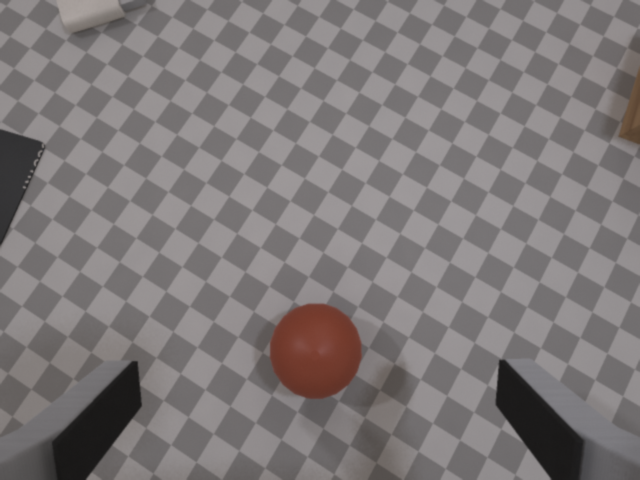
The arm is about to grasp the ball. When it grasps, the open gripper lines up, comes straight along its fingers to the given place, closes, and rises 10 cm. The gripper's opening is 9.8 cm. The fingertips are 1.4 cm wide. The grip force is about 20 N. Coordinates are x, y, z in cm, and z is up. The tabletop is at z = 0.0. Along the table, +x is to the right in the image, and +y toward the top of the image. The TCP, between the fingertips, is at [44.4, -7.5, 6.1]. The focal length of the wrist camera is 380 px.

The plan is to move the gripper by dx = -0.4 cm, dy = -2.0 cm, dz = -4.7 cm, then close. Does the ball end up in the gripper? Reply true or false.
false

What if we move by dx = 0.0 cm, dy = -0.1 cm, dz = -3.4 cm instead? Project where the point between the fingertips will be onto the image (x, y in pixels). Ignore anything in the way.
[318, 366]

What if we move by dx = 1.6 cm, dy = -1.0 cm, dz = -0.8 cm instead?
[374, 413]

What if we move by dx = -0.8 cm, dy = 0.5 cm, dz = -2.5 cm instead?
[294, 351]

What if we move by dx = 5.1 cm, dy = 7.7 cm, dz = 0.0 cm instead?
[484, 122]

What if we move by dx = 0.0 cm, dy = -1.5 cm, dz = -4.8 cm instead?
[319, 397]

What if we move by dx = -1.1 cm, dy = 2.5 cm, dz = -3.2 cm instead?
[290, 295]

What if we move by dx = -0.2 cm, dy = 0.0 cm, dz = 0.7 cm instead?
[311, 387]
